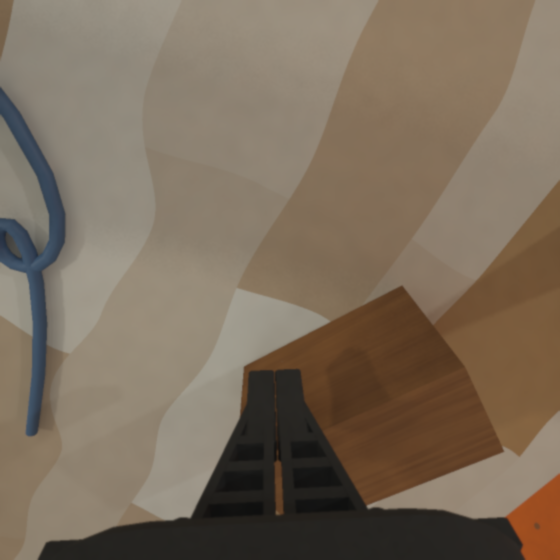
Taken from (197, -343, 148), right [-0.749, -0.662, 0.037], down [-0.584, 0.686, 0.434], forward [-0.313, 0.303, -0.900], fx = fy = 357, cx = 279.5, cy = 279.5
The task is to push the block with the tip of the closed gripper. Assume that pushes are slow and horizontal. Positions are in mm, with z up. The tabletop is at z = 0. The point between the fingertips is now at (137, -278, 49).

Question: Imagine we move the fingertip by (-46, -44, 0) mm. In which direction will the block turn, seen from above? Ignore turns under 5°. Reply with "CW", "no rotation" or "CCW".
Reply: CW
